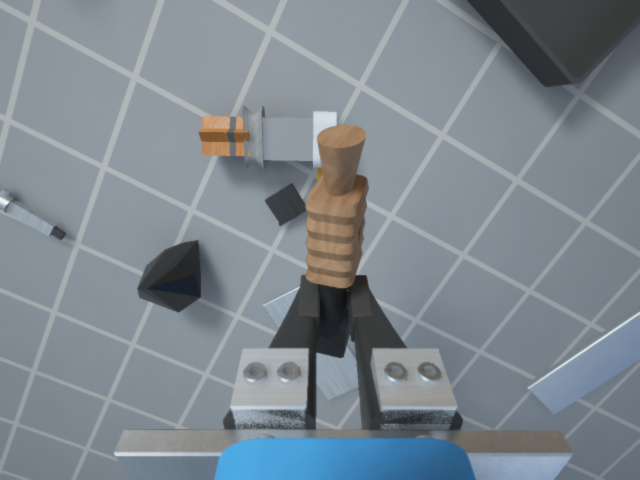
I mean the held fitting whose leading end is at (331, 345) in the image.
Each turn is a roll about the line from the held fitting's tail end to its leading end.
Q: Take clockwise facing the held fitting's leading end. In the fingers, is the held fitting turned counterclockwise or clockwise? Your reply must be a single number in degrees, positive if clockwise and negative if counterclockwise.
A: -15.4
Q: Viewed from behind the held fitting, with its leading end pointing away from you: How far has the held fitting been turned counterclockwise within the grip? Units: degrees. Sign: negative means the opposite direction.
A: -15.4
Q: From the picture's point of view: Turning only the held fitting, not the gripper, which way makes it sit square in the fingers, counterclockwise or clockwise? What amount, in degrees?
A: 15.4° counterclockwise
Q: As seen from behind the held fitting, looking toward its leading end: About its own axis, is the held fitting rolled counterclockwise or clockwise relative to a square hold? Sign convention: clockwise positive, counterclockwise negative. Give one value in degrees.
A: +15.4
